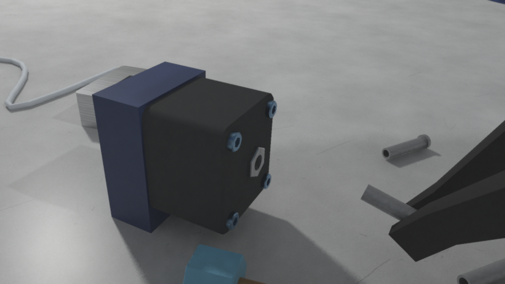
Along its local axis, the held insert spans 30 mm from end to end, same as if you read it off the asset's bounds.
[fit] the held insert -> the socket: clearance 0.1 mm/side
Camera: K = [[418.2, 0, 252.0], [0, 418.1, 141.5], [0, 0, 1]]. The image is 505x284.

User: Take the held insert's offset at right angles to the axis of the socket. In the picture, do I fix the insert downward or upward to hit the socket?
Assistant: Fix it downward in the picture.
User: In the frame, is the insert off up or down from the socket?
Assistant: up
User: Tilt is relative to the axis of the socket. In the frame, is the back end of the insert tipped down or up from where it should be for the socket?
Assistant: down
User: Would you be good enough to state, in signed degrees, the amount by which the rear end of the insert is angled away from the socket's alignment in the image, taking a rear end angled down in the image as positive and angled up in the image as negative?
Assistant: +12°
